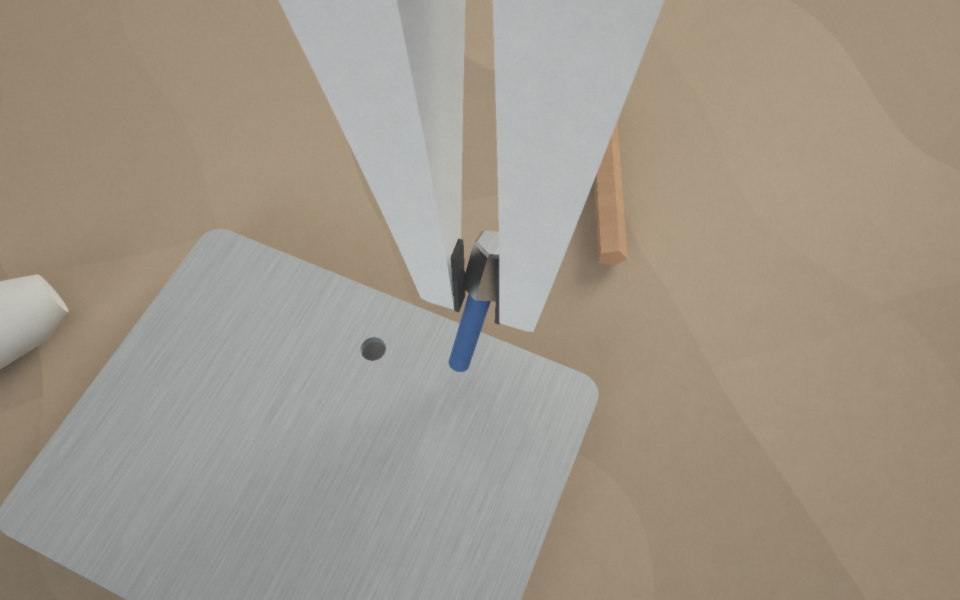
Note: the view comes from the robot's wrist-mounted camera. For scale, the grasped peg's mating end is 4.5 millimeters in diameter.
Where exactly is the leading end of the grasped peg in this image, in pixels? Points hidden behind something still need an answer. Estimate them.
(458, 365)
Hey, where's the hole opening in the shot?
(373, 348)
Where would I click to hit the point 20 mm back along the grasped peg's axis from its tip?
(479, 299)
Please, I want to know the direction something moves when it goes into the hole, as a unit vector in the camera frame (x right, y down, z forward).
[0.00, 0.46, 0.89]
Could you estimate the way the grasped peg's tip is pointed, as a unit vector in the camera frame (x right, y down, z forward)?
[-0.22, 0.69, 0.69]
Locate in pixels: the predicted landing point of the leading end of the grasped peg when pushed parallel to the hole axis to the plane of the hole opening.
(459, 377)
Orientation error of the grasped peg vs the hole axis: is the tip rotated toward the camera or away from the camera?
toward
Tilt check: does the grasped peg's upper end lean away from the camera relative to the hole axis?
yes
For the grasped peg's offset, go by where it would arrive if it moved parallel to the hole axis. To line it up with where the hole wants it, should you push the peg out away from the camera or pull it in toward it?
Push out
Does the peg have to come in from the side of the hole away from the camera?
No
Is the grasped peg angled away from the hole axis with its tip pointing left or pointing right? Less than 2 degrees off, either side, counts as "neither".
left
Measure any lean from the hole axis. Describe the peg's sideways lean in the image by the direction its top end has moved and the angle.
Right, 16°
